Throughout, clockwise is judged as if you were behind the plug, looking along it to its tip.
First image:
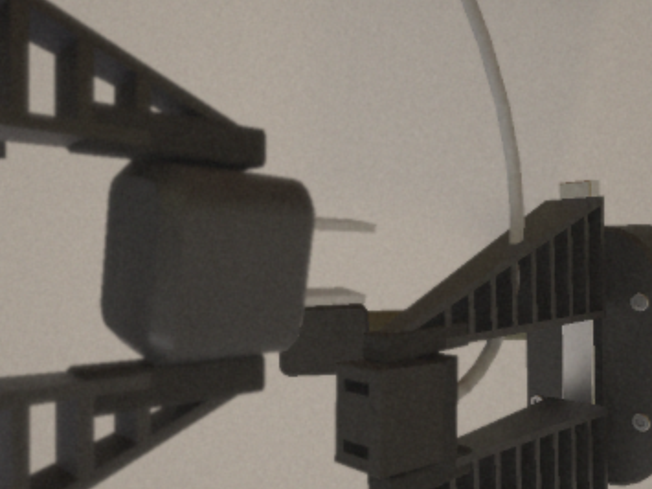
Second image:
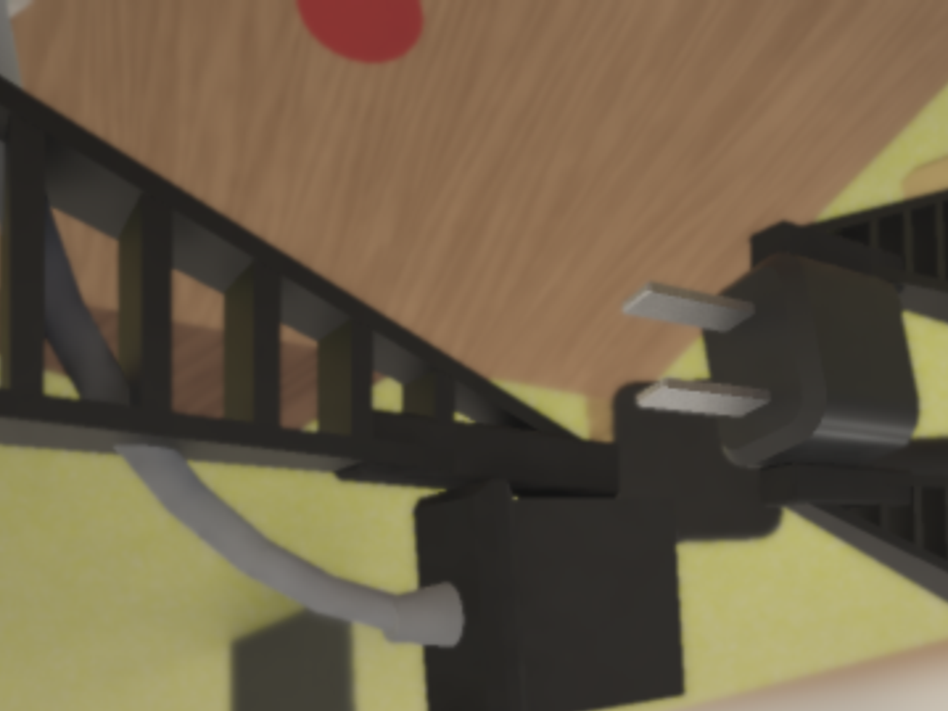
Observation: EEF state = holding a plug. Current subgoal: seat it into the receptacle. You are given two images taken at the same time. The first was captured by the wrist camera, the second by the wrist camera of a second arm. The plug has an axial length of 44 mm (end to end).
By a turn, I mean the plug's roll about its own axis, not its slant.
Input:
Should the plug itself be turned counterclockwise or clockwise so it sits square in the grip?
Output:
counterclockwise

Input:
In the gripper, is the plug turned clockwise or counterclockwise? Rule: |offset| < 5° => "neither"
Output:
clockwise
